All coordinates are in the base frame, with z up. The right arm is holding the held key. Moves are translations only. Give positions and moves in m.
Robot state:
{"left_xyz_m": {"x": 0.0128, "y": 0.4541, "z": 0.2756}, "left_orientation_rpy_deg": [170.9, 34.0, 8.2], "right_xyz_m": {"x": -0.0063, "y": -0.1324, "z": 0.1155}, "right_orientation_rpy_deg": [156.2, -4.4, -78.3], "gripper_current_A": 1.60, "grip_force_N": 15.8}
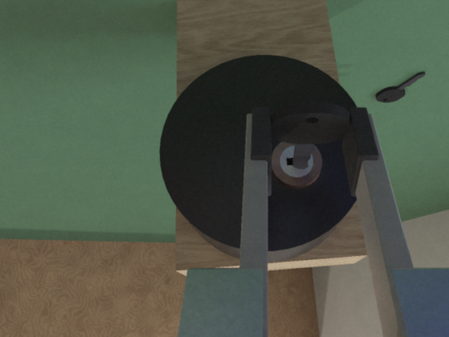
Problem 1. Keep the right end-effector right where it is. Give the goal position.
{"x": -0.0063, "y": -0.1324, "z": 0.1155}

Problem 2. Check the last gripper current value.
1.60 A
